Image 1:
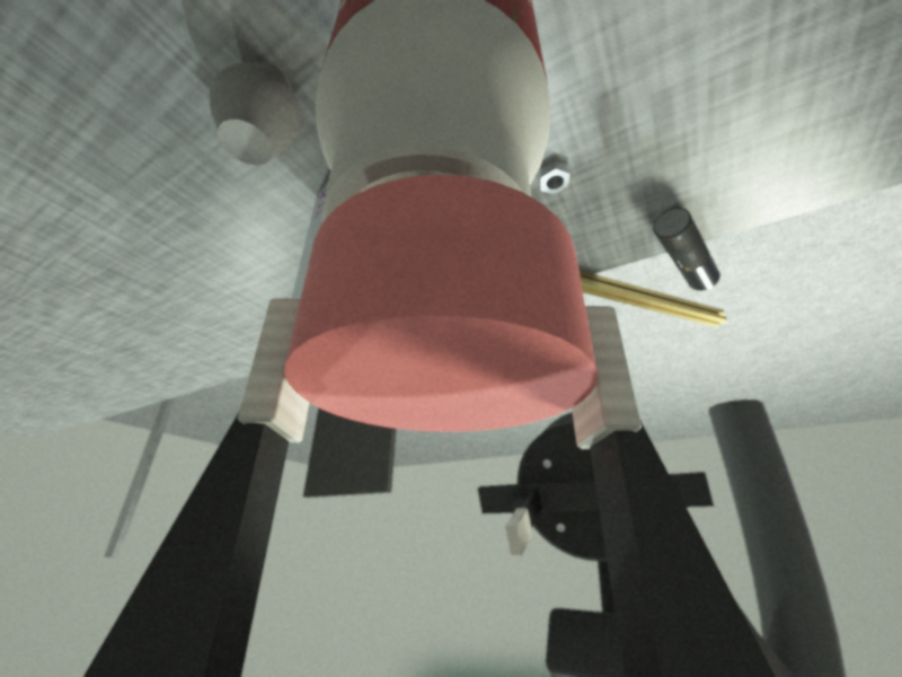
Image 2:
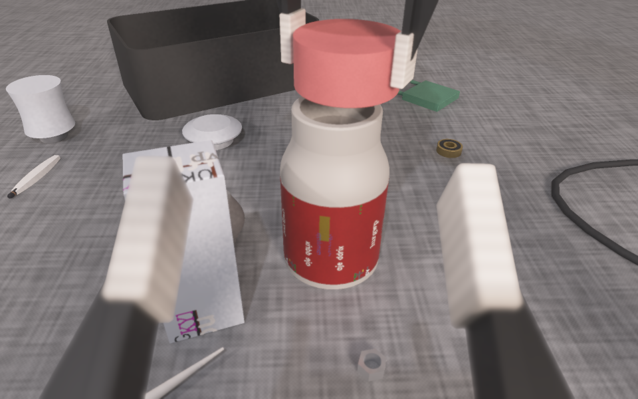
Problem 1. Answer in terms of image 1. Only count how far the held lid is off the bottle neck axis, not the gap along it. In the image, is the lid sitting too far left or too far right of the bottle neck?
Right

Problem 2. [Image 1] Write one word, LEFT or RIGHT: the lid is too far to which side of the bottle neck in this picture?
RIGHT

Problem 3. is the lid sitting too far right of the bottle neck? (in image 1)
yes

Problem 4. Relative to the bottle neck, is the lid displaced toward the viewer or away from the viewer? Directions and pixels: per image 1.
Toward the viewer
